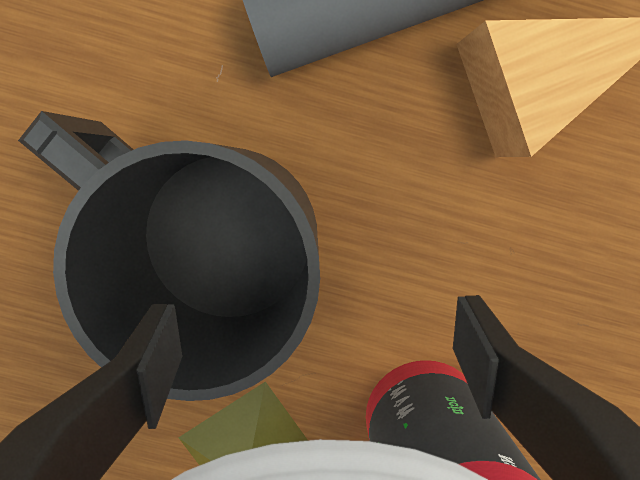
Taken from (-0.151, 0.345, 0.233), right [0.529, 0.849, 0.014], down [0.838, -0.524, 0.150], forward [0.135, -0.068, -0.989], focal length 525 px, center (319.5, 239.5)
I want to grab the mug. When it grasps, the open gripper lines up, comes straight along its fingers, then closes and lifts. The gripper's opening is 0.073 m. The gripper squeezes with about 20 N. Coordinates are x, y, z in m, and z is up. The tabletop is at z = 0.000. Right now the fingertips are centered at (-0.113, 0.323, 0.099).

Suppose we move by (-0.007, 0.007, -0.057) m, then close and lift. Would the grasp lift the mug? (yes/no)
yes

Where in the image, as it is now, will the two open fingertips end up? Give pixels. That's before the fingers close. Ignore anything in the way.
(223, 254) and (420, 249)

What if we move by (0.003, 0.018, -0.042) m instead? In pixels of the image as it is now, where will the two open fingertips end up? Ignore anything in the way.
(259, 270) and (472, 264)

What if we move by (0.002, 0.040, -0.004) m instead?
(311, 252) and (582, 245)
